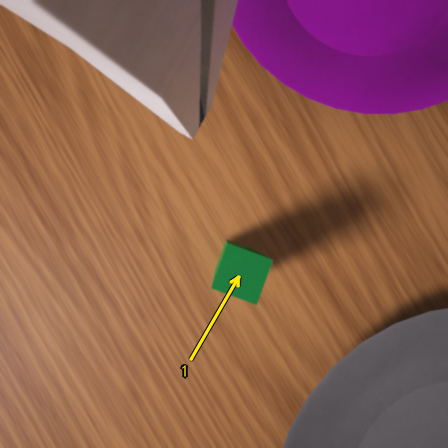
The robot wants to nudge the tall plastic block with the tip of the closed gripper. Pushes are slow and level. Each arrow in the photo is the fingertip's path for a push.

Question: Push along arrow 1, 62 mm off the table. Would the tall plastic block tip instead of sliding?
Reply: Yes.
